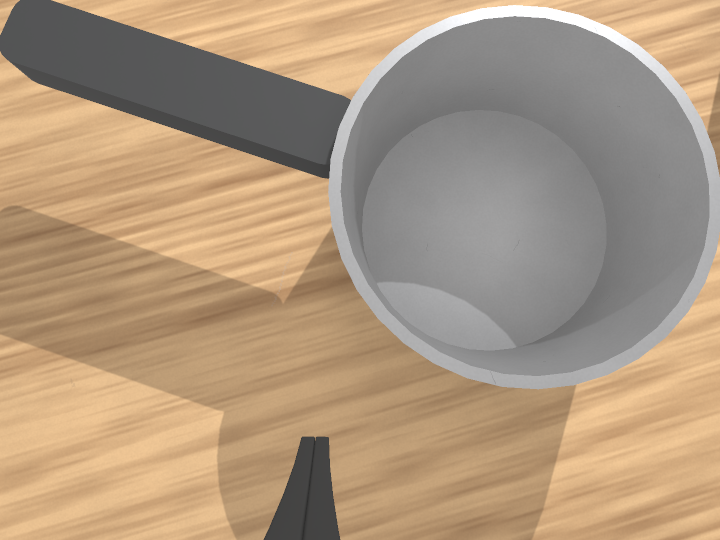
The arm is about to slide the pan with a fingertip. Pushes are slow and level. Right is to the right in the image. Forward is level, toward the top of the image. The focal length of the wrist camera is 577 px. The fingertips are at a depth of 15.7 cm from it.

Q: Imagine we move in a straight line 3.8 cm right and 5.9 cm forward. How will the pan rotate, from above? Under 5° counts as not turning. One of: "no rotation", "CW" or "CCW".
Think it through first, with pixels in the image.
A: The push goes from [315, 457] to [449, 245].
In the image, it goes mostly up.
The center of mass is at [474, 207]. Projected to the push's height, it's at [494, 183].
The push's line passes through the center of mass.
Pushing up, through the center of mass, slides it with almost no turn.
Answer: no rotation
